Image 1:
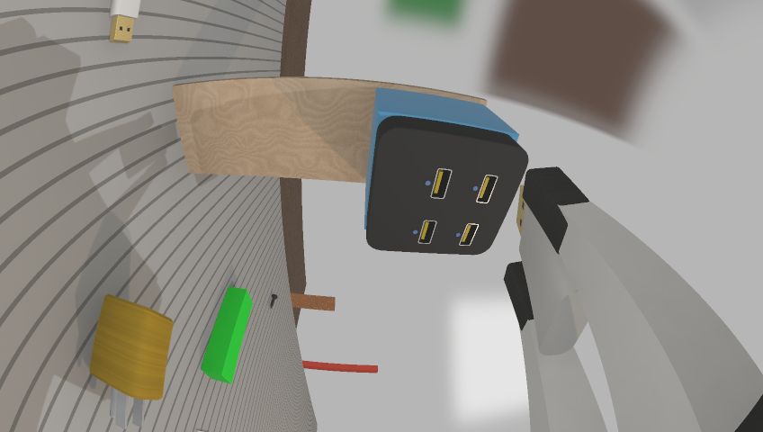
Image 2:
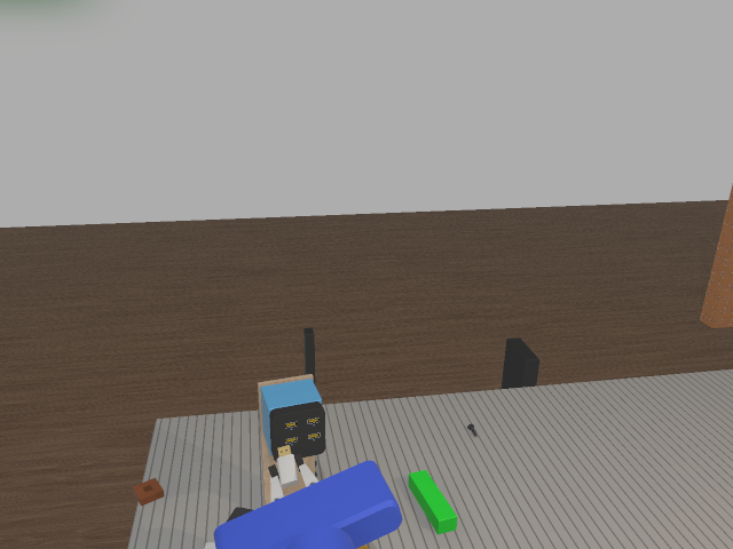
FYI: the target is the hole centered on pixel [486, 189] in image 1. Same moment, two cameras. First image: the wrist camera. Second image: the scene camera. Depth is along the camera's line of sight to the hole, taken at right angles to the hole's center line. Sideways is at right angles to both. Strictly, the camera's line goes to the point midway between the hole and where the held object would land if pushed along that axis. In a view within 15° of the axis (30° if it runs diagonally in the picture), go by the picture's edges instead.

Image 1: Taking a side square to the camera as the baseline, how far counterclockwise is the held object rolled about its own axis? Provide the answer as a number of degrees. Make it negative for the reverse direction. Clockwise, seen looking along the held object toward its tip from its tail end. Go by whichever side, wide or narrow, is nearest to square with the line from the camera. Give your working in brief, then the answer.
Across its tip, its midline runs from [518, 203] to [532, 204]
Square to the camera, that would run from [518, 207] to [532, 200]
So it's rolled about 28° clockwise
Answer: -28
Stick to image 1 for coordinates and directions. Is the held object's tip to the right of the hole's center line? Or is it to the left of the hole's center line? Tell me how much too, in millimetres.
Right, 8.4 mm
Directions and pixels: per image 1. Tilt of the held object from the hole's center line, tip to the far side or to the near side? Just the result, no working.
Far side
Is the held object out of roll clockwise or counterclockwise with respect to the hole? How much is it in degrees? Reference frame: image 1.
Counterclockwise, 15°
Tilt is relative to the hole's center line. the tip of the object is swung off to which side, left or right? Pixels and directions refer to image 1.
right
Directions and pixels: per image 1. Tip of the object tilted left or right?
Right
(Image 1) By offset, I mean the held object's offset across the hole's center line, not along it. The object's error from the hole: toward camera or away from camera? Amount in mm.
Toward camera, 12.2 mm.
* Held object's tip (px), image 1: [525, 204]
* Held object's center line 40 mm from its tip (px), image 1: [564, 315]
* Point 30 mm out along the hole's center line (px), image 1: [516, 241]
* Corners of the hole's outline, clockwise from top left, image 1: [486, 175], [497, 176], [487, 202], [476, 201]
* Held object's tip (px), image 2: [283, 447]
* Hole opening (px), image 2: [291, 424]
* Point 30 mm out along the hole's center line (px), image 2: [297, 441]
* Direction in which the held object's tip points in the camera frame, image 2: [-0.22, -0.62, 0.76]
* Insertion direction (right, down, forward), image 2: [-0.32, -0.36, 0.88]
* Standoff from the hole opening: 30.0 mm
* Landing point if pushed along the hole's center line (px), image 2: [277, 430]
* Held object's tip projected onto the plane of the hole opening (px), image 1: [490, 155]
